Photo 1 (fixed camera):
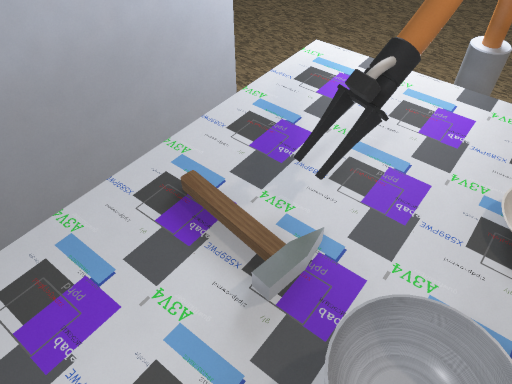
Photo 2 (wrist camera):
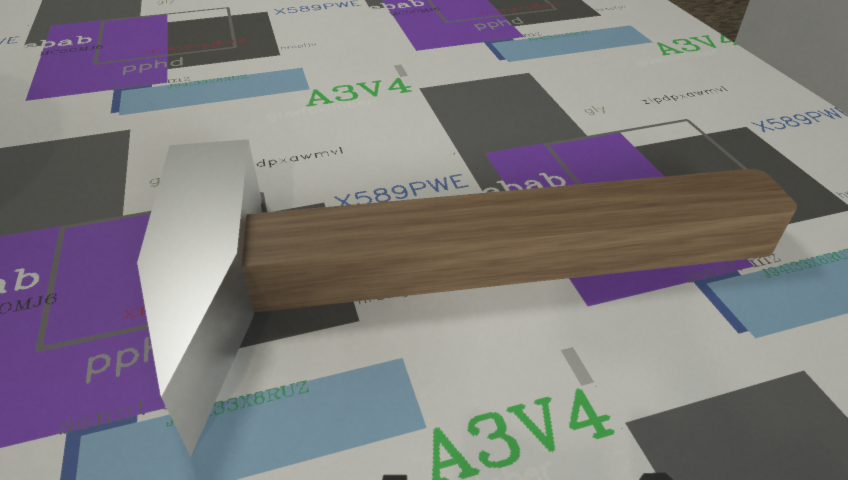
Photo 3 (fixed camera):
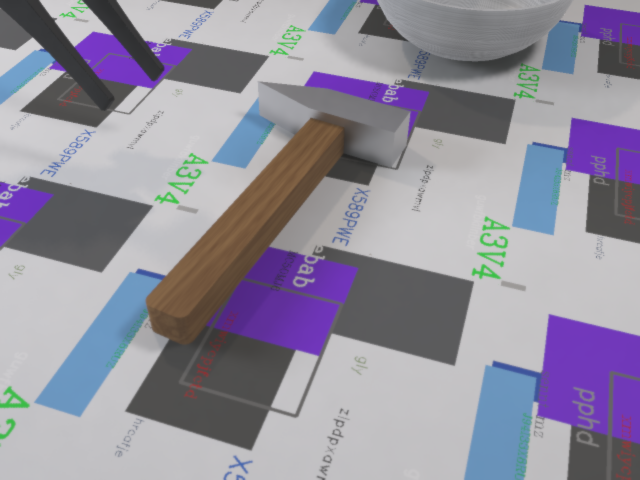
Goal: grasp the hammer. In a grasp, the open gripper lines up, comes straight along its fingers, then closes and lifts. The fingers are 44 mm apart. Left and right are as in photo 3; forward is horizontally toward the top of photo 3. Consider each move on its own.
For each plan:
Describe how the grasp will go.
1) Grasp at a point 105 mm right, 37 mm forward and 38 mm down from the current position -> It swings in the fingers, since they grip too far from its center of mass.
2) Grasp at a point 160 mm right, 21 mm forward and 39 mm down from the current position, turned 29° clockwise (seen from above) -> A finger hits the hammer on the way in.
